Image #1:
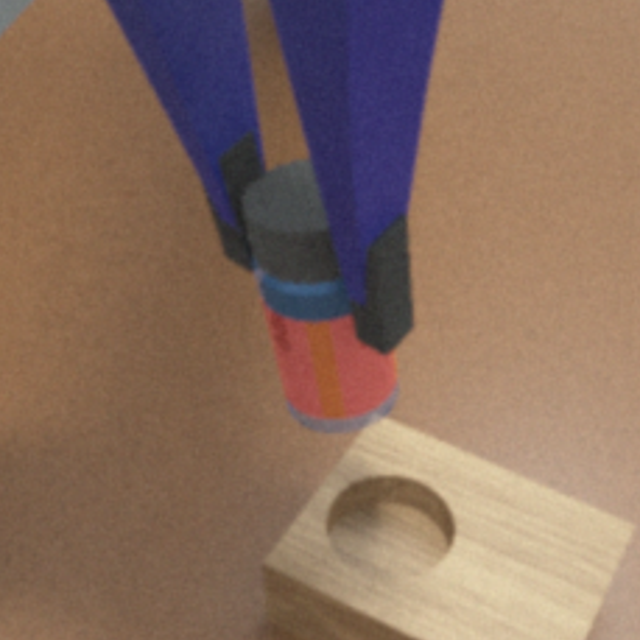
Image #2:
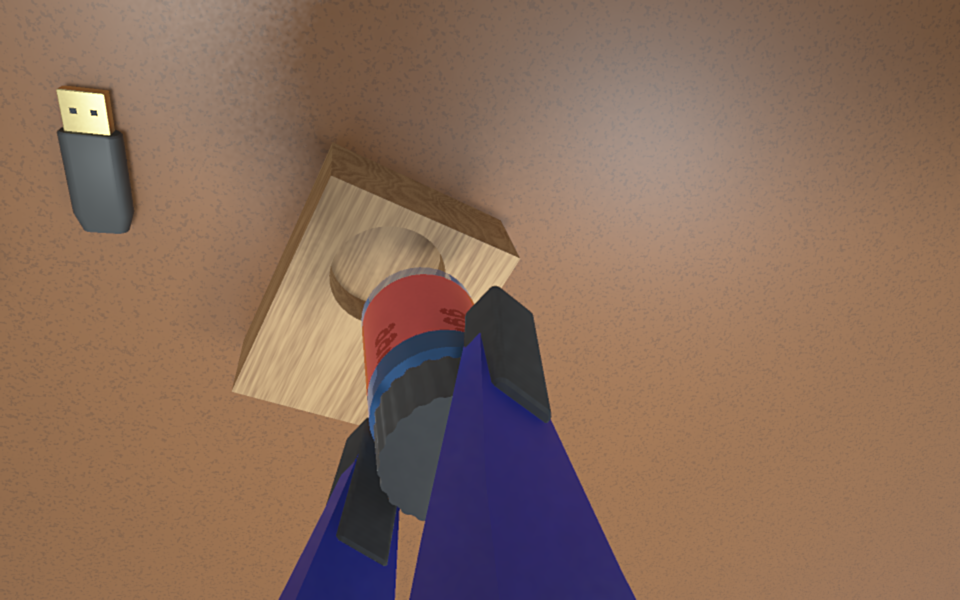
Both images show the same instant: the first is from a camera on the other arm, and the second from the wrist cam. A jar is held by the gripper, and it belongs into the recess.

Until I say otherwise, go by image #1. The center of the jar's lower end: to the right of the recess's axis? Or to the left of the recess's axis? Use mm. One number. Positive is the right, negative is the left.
-15.1
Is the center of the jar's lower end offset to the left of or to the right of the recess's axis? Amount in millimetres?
Left, 15.1 mm
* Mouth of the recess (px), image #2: x=388, y=278
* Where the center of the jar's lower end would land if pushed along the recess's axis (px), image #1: x=339, y=508
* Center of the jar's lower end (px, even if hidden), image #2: x=418, y=316
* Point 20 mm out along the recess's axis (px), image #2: x=392, y=313
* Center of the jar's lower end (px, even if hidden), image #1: x=343, y=398
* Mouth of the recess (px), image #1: x=391, y=524
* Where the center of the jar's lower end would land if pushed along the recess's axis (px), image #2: x=403, y=236
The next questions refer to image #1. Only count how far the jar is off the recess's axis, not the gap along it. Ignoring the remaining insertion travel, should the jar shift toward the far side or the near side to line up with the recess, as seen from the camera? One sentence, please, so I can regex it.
It should shift toward the near side.
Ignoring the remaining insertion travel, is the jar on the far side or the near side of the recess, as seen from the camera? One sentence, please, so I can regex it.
It is on the far side.
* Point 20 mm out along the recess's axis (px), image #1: x=396, y=479
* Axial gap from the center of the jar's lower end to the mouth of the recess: 44.5 mm
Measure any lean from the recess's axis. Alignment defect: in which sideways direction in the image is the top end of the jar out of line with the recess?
Left
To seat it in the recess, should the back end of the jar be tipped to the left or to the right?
right
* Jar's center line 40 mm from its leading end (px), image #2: x=443, y=406
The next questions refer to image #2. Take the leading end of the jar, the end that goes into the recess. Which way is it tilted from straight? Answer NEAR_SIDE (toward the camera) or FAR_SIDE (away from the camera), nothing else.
FAR_SIDE
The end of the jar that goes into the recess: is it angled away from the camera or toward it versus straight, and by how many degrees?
Away from the camera, 9°
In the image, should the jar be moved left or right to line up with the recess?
Left
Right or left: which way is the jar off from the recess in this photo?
It's off to the right.
